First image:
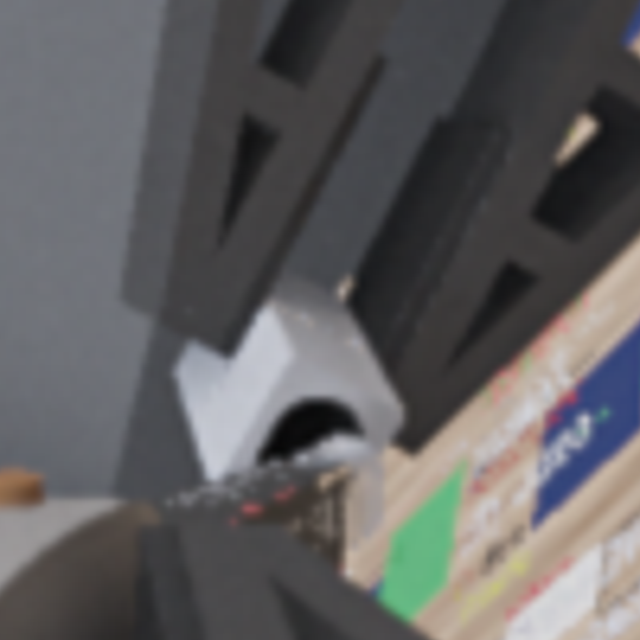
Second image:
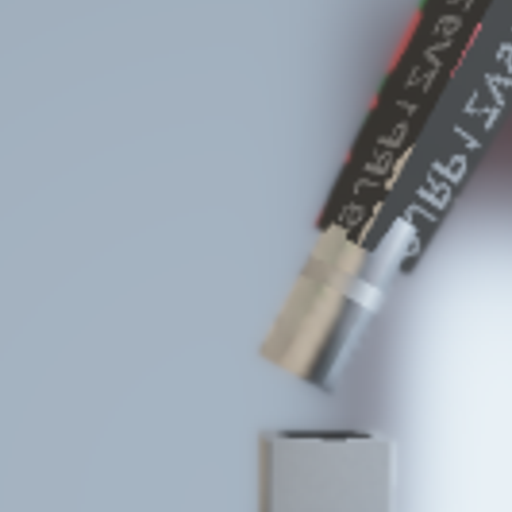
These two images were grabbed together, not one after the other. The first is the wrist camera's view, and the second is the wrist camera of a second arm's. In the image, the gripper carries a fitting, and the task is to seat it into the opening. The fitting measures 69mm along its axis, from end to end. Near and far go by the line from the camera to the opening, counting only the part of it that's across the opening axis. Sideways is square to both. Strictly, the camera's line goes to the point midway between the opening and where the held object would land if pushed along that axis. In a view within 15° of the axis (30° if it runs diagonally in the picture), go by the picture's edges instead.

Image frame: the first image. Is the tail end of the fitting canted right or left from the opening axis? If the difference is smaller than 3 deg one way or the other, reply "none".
Left

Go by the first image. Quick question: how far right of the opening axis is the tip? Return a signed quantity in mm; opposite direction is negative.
1.5

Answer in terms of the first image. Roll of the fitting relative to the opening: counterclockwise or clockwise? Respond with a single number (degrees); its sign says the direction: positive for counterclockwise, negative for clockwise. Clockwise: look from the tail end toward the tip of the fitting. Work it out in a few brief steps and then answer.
Across its tip, its midline runs from (348, 543) to (348, 437)
Matched to the opening, that would run from (322, 534) to (375, 445)
So it's rolled about 31° counterclockwise
=> 31

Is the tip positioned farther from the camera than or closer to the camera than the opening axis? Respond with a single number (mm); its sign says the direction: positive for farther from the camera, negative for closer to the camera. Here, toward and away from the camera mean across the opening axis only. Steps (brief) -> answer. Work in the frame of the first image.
The first image: tip at (348, 490), opening at (308, 454)
The second image: tip at (294, 375), opening at (324, 434)
Let g be the gap along the axis, d the offset away from the first image's camera, and s the offset to the right in the first image
s ≈ 1.5 mm
In the first image it looks 3.1 mm out along the axis: 0.4 g + 0.91 d - 0.01 s = 3.1
In the second image it looks 4.1 mm out along the axis: 1.0 g + 0.04 d - 0.06 s = 4.1
Solving: g = 4.1 mm, d = 1.6 mm
=> 1.6

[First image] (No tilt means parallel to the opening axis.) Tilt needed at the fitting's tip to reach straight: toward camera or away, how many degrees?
Toward, 22°

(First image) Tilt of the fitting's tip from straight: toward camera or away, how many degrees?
Away, 22°
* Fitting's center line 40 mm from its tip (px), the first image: (145, 616)
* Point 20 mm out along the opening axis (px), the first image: (360, 581)
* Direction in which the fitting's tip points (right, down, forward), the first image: [0.43, -0.12, 0.90]
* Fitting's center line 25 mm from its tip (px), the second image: (462, 64)
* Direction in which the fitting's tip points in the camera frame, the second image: [-0.48, 0.88, 0.09]
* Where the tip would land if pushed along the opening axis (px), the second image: (293, 434)
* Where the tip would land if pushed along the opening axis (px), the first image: (338, 466)

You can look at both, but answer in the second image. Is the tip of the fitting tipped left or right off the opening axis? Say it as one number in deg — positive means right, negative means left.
-28

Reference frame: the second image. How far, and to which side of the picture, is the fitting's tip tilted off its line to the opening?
28° to the left
